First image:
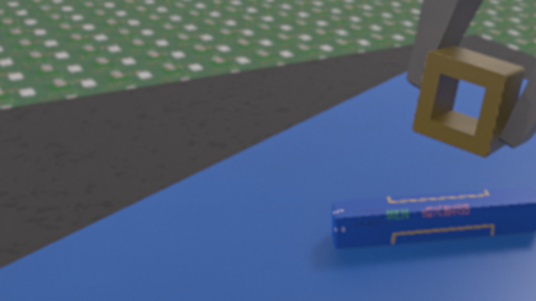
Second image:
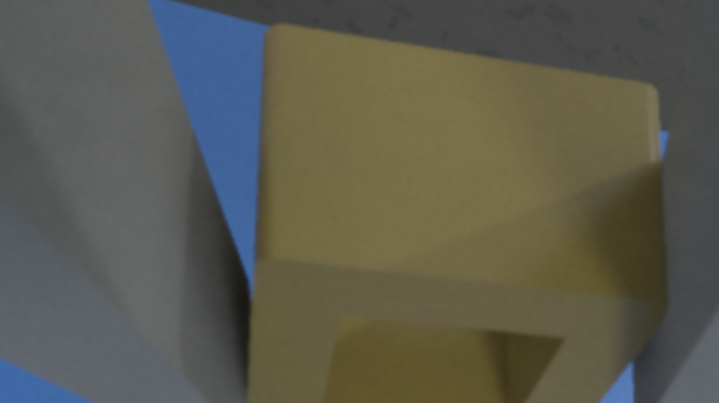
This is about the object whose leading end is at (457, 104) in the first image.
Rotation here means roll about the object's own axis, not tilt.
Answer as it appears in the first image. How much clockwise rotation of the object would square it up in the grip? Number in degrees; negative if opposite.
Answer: +13
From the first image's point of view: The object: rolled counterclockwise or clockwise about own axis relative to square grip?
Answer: Counterclockwise
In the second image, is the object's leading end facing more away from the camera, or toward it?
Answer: Away
